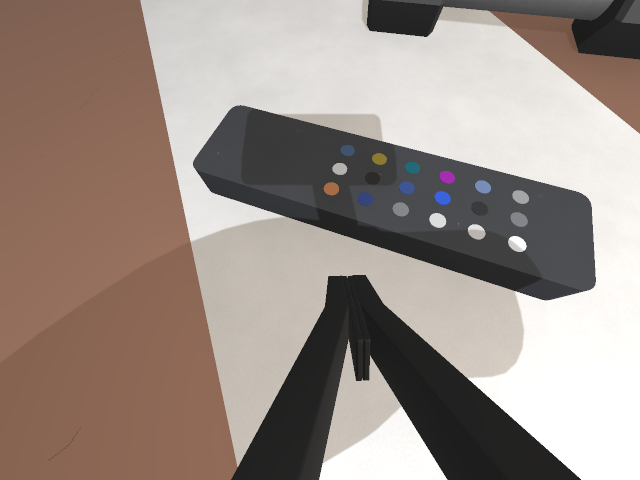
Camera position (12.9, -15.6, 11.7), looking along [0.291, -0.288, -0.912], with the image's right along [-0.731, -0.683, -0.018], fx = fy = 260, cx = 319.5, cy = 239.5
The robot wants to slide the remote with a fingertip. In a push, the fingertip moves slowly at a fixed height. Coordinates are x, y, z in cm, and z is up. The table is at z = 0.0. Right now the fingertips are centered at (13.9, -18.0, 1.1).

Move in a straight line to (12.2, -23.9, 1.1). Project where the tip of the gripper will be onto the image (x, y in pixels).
(460, 222)

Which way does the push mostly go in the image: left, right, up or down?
right

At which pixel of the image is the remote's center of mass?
(377, 192)

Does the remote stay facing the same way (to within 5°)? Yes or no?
No
